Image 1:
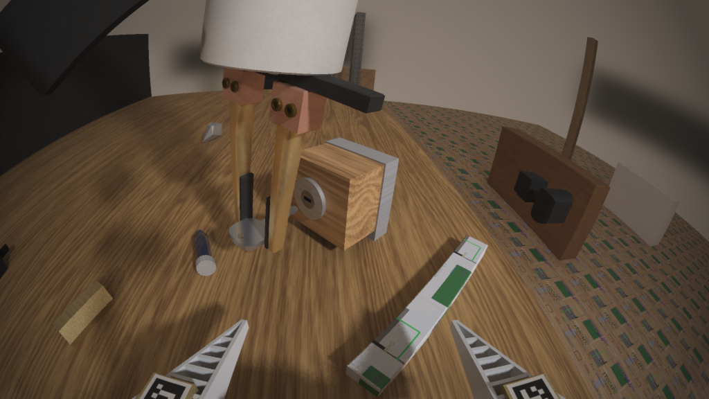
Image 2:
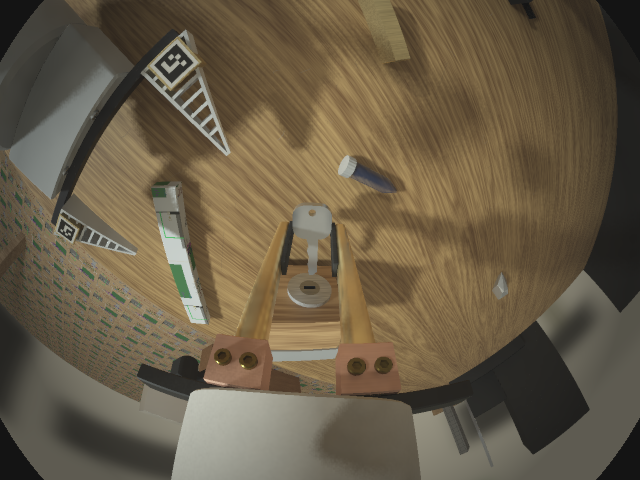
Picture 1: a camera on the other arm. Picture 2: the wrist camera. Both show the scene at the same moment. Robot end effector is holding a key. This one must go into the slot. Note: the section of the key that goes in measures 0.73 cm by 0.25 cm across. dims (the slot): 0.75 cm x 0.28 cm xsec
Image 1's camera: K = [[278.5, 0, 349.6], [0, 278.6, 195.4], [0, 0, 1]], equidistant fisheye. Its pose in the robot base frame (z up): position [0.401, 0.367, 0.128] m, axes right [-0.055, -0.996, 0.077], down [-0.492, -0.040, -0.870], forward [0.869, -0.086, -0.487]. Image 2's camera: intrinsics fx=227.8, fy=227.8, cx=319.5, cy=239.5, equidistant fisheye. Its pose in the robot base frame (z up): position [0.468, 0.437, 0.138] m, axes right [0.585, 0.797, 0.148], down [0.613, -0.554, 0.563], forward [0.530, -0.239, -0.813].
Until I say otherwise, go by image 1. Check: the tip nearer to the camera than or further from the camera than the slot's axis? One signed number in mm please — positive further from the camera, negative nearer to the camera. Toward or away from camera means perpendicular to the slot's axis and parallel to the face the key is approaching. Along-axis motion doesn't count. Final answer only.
1.8
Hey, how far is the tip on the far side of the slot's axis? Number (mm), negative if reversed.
1.8
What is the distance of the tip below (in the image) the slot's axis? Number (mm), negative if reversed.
2.4
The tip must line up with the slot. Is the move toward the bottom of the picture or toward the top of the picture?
Up
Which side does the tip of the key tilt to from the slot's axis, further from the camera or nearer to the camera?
Further
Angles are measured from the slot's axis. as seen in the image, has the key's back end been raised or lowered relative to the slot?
it's been lowered.
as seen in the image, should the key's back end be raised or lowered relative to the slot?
it should be raised.
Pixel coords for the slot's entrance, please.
[307, 199]
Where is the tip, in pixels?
[296, 208]
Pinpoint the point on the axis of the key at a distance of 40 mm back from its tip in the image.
[247, 234]
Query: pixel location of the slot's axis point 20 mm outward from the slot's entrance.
[283, 210]
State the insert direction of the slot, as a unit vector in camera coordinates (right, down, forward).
[0.66, -0.32, 0.68]
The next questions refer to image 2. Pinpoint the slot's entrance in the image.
[309, 287]
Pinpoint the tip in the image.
[310, 273]
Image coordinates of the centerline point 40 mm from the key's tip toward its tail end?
[312, 218]
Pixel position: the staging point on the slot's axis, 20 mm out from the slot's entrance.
[313, 264]
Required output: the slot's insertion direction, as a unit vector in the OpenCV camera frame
[-0.15, 0.83, 0.54]
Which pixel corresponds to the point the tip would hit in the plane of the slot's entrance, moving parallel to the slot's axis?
[309, 284]
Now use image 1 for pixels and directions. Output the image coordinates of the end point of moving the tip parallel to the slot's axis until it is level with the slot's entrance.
[307, 203]
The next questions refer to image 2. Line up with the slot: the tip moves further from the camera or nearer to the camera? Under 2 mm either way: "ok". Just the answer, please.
Nearer
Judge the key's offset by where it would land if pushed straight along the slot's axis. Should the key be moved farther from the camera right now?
No
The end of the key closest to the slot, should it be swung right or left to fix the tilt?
It should be swung left.
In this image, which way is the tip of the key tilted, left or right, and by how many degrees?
Right, 5.8 degrees
